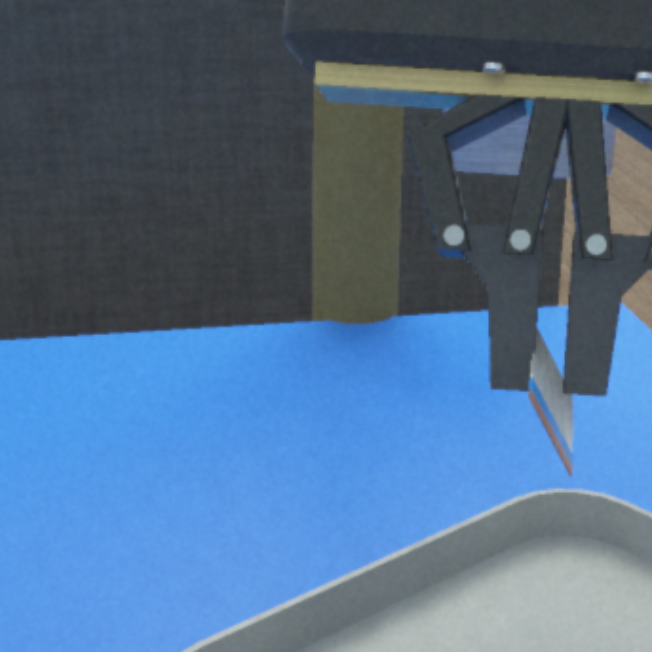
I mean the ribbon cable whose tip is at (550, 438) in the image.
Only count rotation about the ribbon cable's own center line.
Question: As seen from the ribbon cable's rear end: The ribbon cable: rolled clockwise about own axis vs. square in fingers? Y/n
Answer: yes

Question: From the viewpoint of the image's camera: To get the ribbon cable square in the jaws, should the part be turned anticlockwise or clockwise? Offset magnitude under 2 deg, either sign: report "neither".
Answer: clockwise
